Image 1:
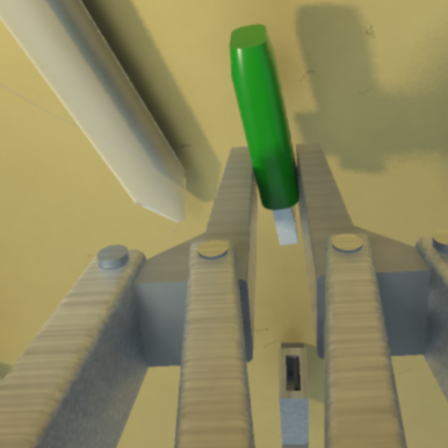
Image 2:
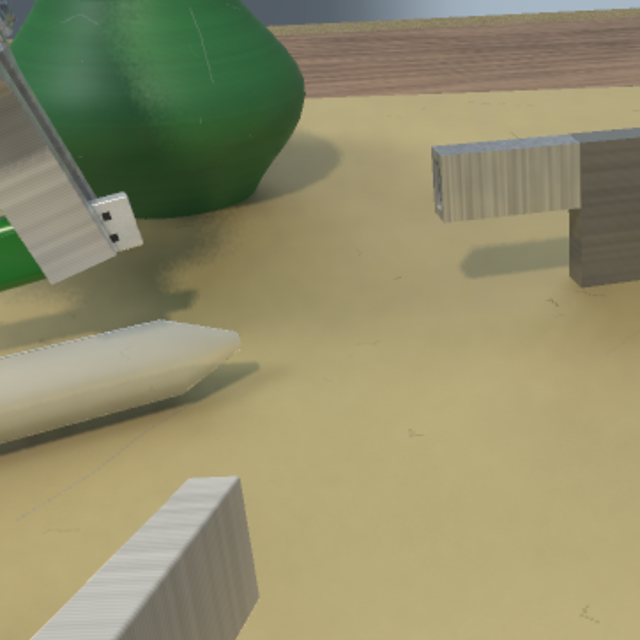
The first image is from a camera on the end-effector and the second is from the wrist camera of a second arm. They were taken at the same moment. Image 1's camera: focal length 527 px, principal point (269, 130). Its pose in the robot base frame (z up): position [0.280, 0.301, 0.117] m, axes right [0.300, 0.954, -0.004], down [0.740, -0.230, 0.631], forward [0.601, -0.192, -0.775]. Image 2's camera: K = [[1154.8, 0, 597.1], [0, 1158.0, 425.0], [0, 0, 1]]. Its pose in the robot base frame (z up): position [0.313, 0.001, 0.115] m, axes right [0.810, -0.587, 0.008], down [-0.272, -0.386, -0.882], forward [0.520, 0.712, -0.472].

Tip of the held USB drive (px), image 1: (288, 227)
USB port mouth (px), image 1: (293, 372)
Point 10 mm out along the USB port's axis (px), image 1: (292, 357)
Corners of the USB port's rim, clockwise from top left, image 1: (285, 354), (299, 354), (301, 390), (286, 391)
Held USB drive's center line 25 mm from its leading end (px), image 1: (270, 144)
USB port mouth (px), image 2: (437, 184)
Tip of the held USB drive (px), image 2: (134, 218)
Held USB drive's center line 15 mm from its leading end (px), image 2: (67, 236)
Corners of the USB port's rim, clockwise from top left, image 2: (433, 158), (438, 163), (441, 211), (436, 205)
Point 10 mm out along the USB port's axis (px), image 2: (398, 188)
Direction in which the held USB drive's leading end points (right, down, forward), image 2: [0.87, -0.34, 0.36]
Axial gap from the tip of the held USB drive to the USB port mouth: 72.4 mm
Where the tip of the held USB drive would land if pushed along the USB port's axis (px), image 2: (437, 187)
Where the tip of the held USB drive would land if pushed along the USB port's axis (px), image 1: (292, 370)
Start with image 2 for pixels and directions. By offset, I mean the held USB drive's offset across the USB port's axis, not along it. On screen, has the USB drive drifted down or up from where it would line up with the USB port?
Down
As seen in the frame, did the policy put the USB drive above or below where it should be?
Below
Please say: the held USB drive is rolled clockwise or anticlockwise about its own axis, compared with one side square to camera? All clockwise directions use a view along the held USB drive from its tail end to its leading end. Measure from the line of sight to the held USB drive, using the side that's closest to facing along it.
Clockwise
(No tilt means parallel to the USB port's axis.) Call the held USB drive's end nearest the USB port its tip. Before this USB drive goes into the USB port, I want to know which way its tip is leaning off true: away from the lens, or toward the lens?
Away from the lens
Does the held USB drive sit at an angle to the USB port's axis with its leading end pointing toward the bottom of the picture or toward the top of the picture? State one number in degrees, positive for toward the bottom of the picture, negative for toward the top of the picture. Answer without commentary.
-9.8
